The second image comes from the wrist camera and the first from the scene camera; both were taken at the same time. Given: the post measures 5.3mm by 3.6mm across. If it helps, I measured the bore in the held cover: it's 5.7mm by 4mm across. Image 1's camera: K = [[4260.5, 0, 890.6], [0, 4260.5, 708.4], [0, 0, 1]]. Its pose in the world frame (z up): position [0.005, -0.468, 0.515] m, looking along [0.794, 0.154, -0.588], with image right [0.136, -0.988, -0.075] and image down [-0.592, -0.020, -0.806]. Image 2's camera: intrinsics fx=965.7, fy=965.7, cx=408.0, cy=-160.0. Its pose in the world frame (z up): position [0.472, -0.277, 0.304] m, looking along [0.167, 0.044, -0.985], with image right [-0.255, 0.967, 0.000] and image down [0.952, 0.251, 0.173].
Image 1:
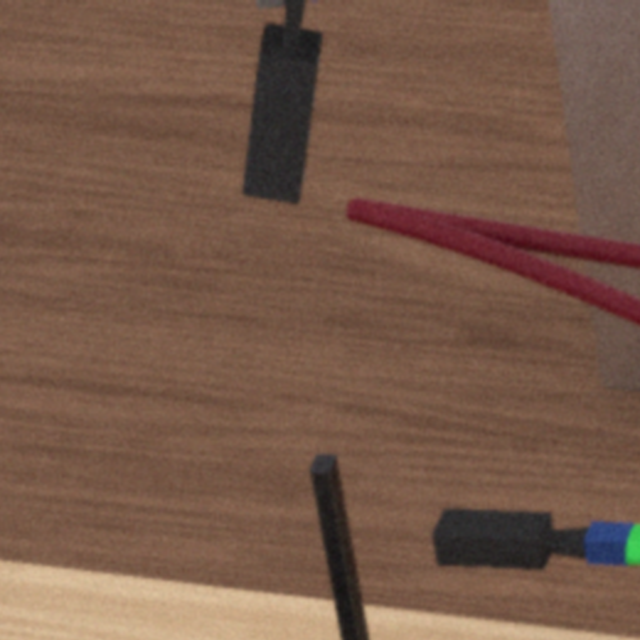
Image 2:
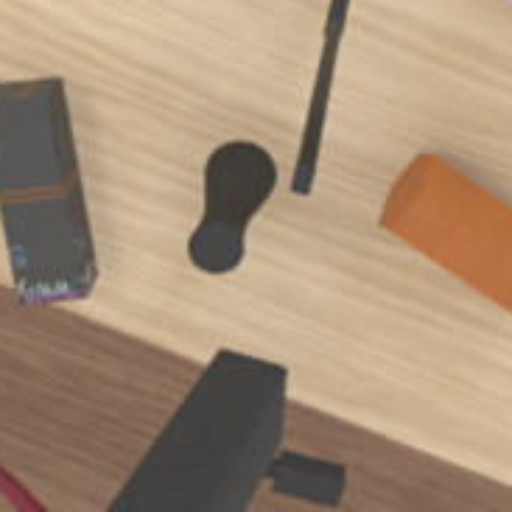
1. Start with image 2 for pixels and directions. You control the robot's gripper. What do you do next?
Swing the held cover's back end 15° to the right, pivoting on its leading end. Twist it 9° clockwise, as seen from its back end. Shift the held cover 0.8 mm to the right and 2.0 mm further from the camera. Then push it straight on.

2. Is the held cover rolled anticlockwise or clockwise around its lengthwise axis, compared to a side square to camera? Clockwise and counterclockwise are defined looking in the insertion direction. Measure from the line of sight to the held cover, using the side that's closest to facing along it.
anticlockwise
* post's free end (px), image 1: (323, 463)
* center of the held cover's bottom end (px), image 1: (273, 184)
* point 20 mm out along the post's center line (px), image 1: (303, 356)
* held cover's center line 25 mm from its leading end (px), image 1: (291, 39)
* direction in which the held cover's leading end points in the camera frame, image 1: [-0.19, 0.80, 0.57]
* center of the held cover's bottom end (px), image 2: (250, 394)
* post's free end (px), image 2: (302, 180)
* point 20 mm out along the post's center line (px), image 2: (288, 249)
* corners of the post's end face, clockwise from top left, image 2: (296, 164), (316, 169), (309, 196), (288, 191)
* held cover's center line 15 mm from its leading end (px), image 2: (189, 496)
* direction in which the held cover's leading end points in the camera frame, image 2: [0.26, -0.14, 0.95]
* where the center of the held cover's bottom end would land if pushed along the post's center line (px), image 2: (300, 168)
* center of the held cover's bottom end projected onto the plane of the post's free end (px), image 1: (325, 470)
